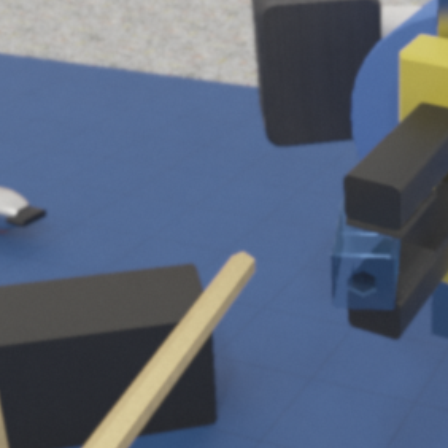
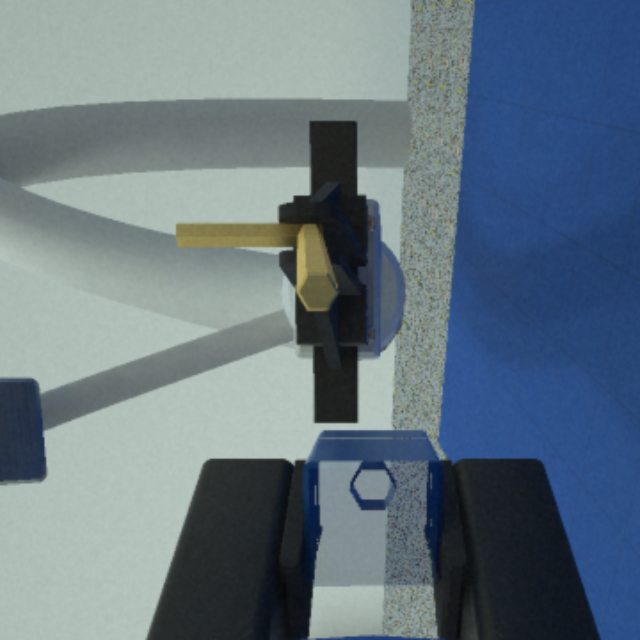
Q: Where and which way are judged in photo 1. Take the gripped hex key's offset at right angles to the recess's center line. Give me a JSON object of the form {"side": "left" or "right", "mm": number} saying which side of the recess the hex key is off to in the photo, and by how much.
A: {"side": "left", "mm": 24.5}
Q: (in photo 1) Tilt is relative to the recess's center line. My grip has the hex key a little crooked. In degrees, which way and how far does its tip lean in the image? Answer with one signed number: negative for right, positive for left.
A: -11°
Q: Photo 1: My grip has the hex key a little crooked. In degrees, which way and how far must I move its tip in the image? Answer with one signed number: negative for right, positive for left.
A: 11°
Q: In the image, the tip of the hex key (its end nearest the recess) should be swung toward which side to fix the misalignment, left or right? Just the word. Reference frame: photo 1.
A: left
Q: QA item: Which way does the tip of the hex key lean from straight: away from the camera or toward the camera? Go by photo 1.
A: The tip leans 2° away from the camera.
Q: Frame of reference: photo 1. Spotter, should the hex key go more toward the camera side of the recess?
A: No
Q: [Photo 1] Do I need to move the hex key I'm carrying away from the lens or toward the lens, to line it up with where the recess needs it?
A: I need to move it away from the lens.
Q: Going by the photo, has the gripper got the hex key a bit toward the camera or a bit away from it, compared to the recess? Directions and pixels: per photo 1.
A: A bit toward the camera, 1.5 mm.
